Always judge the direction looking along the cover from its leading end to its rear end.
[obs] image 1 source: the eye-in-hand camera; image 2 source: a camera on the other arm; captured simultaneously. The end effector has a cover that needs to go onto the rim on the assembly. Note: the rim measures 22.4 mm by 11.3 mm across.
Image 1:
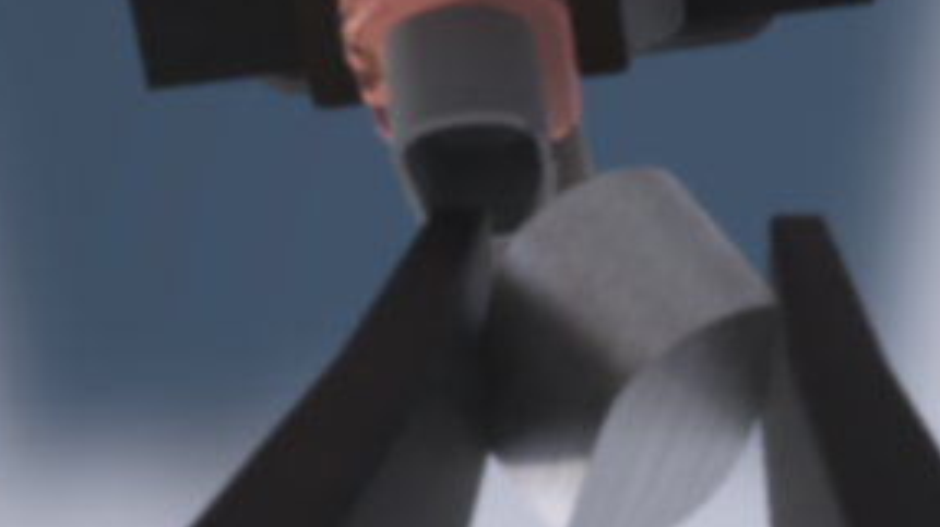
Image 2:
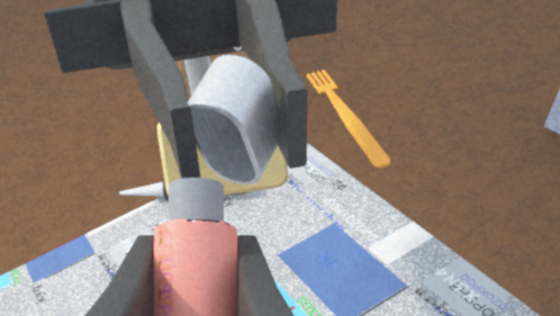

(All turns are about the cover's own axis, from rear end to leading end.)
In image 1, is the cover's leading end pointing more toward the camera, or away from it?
Away
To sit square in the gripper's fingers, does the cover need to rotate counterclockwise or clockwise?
Clockwise
